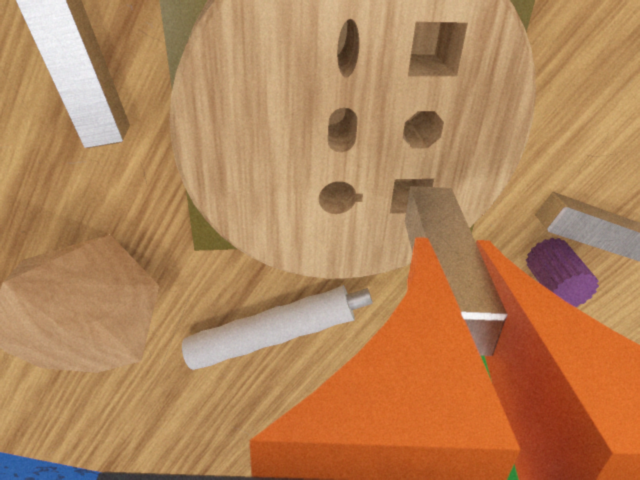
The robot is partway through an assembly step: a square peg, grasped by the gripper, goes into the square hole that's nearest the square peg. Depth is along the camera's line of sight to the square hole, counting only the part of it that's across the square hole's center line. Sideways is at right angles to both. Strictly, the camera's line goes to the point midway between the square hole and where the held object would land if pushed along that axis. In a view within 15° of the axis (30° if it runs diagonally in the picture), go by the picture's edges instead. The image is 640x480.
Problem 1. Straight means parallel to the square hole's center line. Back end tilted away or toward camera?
toward
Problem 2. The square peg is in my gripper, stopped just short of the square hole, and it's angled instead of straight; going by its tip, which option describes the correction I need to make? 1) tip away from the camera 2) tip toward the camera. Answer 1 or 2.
2
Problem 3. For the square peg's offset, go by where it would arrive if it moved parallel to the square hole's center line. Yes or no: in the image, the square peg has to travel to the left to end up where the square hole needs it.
Yes
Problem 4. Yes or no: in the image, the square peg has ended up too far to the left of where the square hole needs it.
No
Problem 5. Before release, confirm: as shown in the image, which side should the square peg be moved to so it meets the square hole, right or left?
Left
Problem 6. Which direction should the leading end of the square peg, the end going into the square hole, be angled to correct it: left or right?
left
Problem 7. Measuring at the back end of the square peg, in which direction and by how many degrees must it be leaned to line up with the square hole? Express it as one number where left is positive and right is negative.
-5°
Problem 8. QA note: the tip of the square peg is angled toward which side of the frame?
Right
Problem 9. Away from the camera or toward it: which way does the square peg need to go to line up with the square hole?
away
